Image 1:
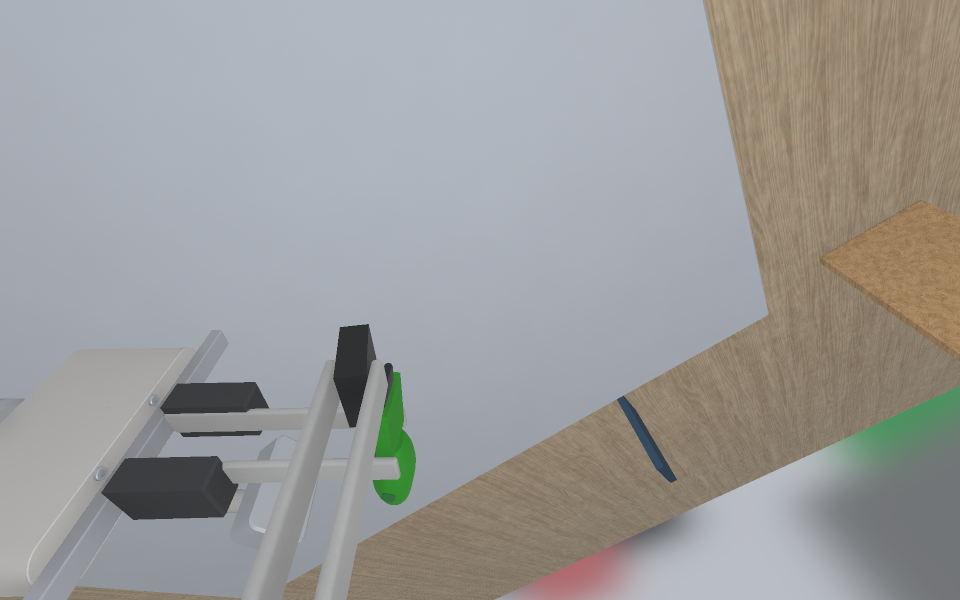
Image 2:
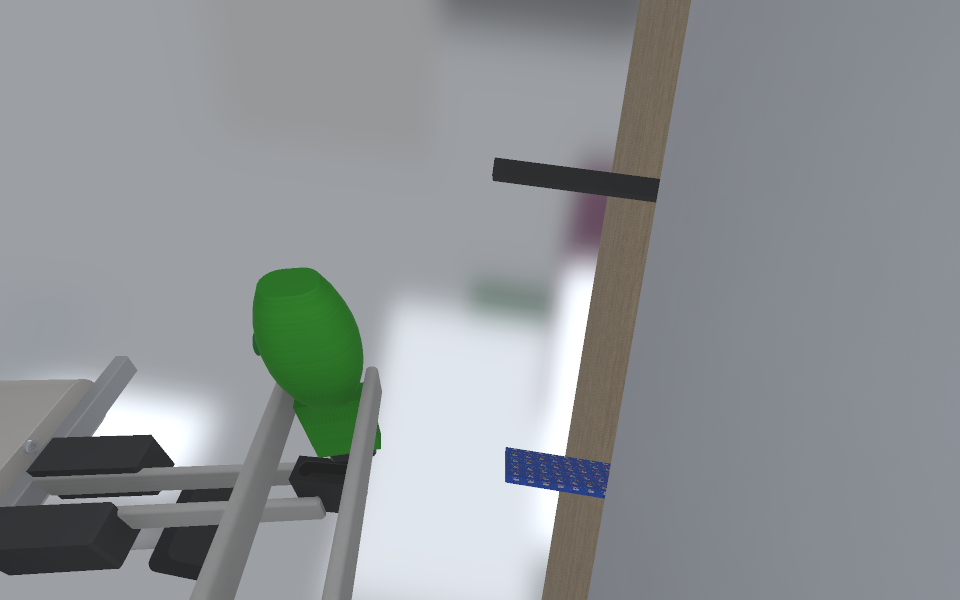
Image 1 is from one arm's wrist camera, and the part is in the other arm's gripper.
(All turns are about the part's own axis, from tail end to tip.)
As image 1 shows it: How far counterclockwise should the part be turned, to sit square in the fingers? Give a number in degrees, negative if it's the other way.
6
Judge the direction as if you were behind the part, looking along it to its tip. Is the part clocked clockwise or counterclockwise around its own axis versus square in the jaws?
Counterclockwise
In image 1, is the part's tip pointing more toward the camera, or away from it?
Toward
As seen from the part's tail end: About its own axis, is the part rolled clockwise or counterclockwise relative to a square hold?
Counterclockwise
